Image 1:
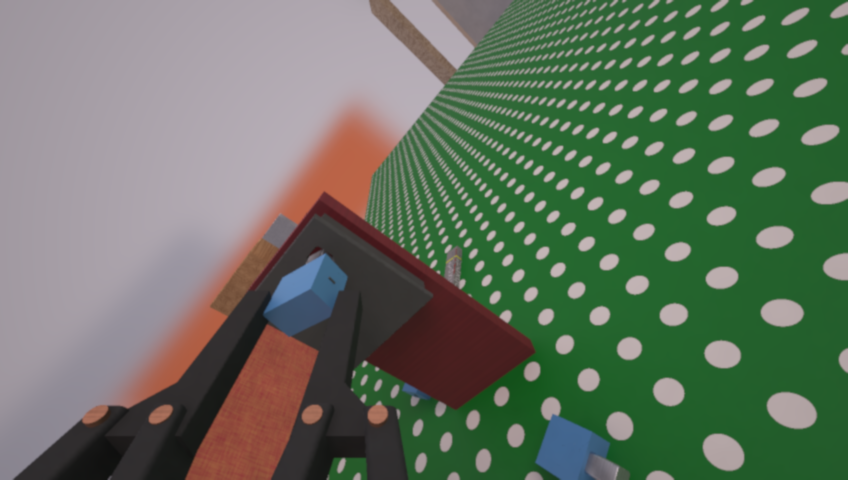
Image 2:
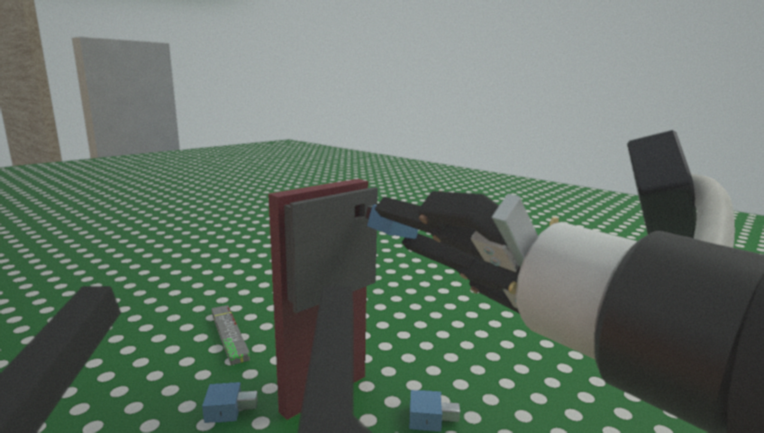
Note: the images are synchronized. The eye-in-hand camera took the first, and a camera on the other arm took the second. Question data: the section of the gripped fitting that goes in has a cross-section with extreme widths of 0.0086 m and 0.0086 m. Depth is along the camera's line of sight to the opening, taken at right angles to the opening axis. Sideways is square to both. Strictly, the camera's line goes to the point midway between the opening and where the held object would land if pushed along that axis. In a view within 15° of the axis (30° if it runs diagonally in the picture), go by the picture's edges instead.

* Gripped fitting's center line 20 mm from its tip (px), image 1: [309, 290]
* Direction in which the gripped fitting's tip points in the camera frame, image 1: [0.00, -0.54, 0.84]
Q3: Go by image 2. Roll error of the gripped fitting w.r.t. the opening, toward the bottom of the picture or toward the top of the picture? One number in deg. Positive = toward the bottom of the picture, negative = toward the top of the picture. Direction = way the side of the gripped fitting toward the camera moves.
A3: -17
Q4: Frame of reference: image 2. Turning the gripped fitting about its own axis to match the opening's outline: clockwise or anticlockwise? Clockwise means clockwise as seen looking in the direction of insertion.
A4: Anticlockwise
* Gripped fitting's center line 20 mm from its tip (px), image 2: [392, 220]
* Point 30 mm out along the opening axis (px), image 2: [393, 222]
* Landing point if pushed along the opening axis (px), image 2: [364, 210]
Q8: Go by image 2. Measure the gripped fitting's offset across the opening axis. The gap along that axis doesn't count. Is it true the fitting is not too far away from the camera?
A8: No
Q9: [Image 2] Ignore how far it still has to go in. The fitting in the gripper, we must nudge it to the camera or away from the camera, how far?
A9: To the camera, 3.9 mm.
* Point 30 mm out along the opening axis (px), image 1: [301, 301]
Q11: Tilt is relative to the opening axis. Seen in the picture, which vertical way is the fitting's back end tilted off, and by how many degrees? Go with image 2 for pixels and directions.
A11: Down, 2°
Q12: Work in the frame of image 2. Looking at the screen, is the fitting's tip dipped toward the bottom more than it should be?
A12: No
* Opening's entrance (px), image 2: [360, 211]
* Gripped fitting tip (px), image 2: [371, 212]
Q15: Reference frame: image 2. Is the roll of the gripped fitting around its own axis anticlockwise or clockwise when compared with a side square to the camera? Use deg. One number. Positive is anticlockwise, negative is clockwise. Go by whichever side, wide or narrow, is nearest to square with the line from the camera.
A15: 9
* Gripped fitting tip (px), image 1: [322, 259]
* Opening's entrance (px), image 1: [320, 258]
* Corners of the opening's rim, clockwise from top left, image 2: [354, 205], [365, 203], [365, 216], [354, 219]
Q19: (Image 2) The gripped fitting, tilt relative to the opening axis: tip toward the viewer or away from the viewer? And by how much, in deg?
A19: 4° away
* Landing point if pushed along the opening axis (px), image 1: [325, 252]
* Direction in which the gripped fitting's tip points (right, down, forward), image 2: [-0.64, -0.25, 0.73]
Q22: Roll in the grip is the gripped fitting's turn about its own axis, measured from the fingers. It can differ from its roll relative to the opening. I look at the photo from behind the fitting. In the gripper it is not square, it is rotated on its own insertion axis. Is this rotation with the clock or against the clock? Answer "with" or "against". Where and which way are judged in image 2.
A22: against
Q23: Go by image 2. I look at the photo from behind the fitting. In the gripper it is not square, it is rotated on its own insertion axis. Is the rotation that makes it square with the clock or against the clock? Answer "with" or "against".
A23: with
